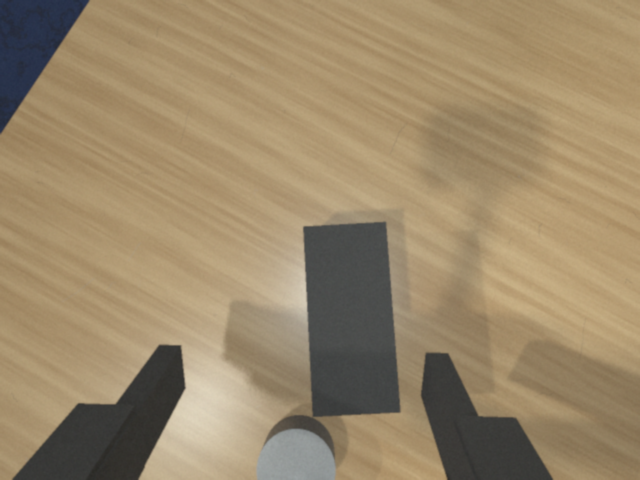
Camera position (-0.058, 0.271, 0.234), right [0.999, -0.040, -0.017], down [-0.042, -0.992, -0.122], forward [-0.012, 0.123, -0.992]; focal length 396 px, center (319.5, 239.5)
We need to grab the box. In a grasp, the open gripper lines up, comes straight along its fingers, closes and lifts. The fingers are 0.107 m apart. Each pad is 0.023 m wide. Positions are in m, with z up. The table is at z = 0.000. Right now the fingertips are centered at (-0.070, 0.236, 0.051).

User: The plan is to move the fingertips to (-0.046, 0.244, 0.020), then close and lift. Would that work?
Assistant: Yes
